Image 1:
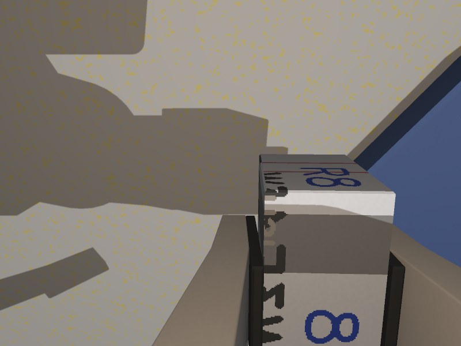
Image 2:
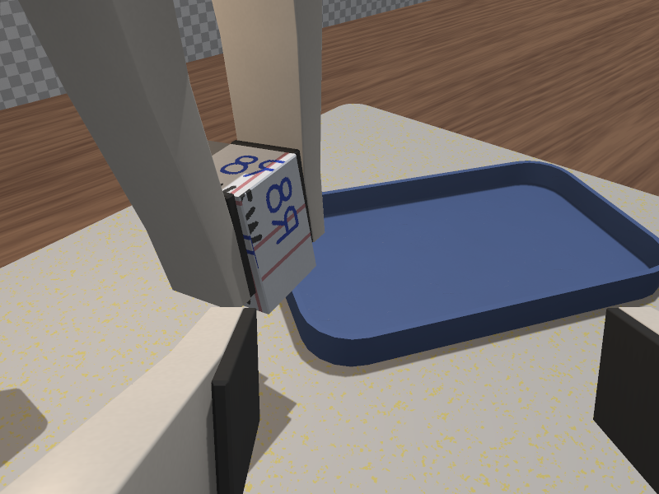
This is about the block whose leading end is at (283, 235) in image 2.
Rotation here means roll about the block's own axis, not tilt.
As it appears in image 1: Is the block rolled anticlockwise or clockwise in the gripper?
clockwise
